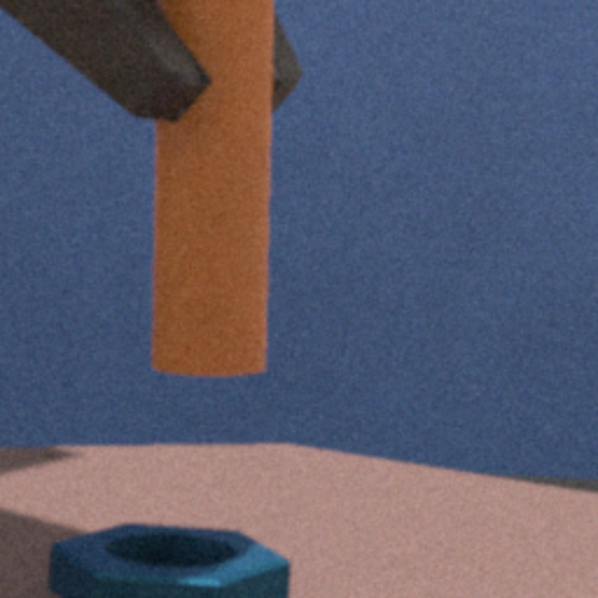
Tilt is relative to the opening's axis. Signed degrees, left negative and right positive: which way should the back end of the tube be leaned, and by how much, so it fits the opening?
+2°

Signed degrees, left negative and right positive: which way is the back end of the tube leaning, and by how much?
-2°

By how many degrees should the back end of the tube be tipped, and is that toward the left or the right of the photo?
2°, toward the right.

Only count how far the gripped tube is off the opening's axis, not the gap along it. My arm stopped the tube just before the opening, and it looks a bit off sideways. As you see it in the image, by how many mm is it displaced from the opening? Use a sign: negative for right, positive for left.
-2 mm

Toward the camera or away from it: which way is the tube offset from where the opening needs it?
Away
